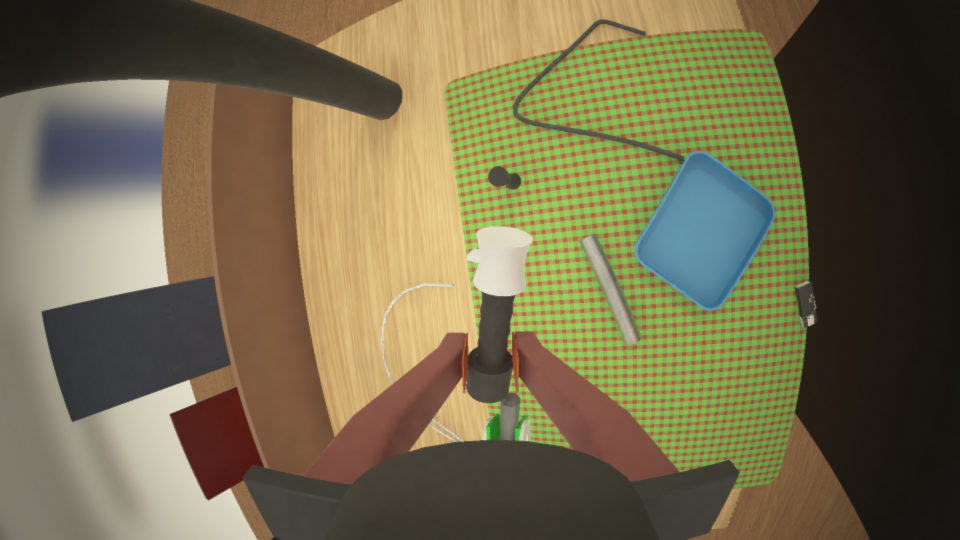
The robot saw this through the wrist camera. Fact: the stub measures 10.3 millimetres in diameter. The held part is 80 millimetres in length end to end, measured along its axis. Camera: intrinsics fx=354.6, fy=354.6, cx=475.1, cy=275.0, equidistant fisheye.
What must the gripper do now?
Tilt the held part's back end 5 degrees left, pivoting on its leading end. Shift the held part 11.7 mm right. Then push it straight on.
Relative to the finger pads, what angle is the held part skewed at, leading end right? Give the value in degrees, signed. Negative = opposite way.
-5
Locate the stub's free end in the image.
x=510, y=396
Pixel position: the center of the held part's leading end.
x=487, y=387
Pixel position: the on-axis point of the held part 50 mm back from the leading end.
x=497, y=303
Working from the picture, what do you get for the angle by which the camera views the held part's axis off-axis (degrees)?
44 degrees
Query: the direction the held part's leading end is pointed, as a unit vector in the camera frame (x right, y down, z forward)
[-0.06, 0.88, 0.47]
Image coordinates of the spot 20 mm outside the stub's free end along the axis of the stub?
x=511, y=368
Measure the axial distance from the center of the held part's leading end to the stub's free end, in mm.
6.6 mm
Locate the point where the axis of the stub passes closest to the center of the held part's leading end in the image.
x=511, y=388
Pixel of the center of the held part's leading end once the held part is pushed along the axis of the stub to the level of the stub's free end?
x=487, y=396
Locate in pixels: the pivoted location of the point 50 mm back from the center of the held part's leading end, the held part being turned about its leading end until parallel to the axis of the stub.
x=485, y=303
